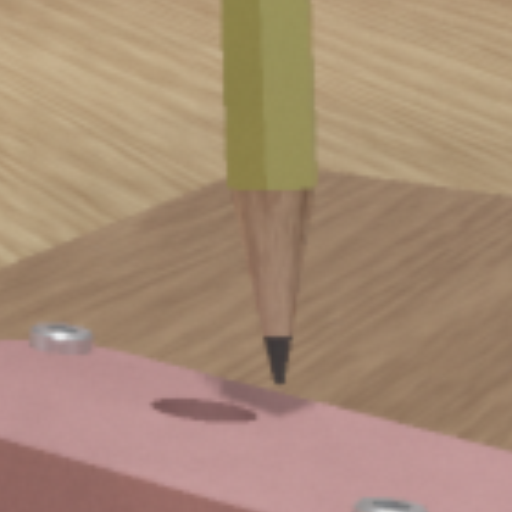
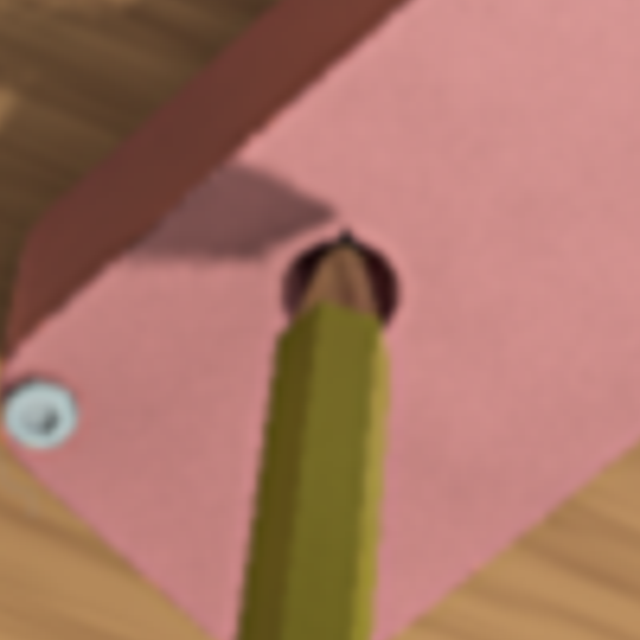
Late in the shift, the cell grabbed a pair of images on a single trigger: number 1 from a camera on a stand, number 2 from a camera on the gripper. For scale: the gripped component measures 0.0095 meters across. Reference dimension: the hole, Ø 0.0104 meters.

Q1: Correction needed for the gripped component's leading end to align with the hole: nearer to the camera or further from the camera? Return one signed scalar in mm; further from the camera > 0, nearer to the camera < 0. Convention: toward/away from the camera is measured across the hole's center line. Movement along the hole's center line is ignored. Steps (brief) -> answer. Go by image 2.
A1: Image 2: leading end at (346, 233), hole at (340, 293)
Image 1: leading end at (279, 384), hole at (204, 410)
Let g be the gap along the axis, d the offset away from image 2's camera, and s the offset to the right in image 2
s ≈ 0.8 mm
In image 2 it looks -5.0 mm out along the axis: 0.41 g + 0.91 d = -5.0
In image 1 it looks 3.3 mm out along the axis: 0.98 g - 0.04 d - 0.19 s = 3.3
Solving: g = 3.2 mm, d = -7.0 mm
Answer: 7.0
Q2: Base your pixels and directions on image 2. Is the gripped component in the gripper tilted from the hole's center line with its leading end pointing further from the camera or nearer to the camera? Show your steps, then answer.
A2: Leading end at (346, 233)
50 mm back along its center line: (309, 583)
If it were straight, that would be at (362, 517)
The difference has a component of 66.4 px further from the camera
At about 12.6 px/mm, that's 66.4 / 12.6 = 5.3 mm
Its back end leans asin(5.3 / 50) = 6° that way, so its leading end points nearer to the camera
Answer: Nearer
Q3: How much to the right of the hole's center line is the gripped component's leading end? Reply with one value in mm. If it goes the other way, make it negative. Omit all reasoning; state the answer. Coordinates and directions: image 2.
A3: 0.8
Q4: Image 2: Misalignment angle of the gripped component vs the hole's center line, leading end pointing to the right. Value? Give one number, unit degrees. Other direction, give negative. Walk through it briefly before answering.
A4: Leading end at (346, 233)
50 mm back along its center line: (309, 583)
If it were straight, that would be at (362, 517)
The difference has a component of 56.2 px to the left
At about 14.42 px/mm, that's 56.2 / 14.42 = 3.9 mm
Its back end leans asin(3.9 / 50) = 4° that way, so its leading end points to the right
Answer: 4
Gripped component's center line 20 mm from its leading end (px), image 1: (272, 176)
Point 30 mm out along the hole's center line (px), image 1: (231, 103)
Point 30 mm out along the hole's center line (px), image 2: (347, 452)
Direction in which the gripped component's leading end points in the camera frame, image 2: [0.08, -0.55, 0.83]
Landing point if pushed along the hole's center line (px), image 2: (345, 218)
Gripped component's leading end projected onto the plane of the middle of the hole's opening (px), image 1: (276, 417)
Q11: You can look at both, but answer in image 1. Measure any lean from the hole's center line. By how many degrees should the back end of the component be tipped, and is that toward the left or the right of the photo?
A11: 7°, toward the right.
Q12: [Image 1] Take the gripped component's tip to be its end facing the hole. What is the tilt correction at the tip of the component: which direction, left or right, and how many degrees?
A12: Left, 7°
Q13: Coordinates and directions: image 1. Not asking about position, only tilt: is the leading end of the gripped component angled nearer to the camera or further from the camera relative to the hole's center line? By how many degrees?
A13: 3° nearer
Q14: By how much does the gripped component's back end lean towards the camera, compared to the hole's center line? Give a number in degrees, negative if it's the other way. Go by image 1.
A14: -3
